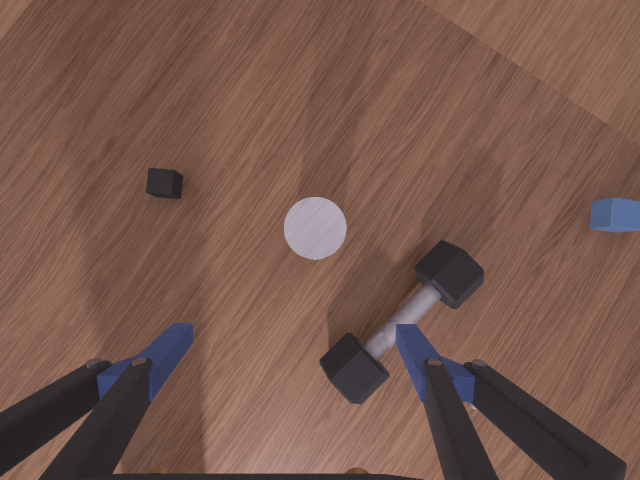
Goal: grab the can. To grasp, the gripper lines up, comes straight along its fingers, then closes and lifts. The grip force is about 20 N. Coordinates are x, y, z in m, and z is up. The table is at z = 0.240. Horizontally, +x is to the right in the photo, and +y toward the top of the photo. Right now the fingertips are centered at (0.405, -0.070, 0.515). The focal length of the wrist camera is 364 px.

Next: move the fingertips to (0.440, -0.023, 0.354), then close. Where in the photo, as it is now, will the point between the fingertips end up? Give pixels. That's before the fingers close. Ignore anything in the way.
(345, 244)

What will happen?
A finger hits the can on the way in.

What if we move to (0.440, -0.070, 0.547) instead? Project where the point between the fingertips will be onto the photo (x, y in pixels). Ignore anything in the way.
(388, 350)

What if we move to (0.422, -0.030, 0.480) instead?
(329, 245)
